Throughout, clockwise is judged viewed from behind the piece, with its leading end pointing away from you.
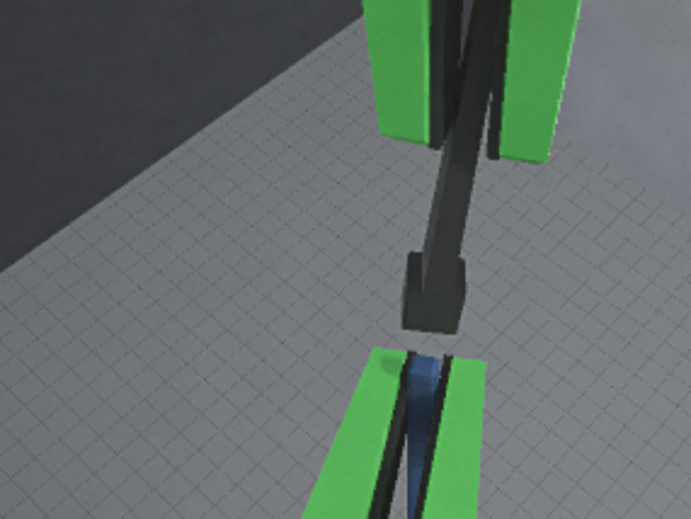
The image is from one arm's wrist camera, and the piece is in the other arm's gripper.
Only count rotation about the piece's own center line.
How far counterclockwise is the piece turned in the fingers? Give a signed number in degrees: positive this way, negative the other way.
13

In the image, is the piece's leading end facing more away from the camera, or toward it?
Away

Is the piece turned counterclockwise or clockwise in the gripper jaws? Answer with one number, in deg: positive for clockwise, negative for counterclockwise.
-13
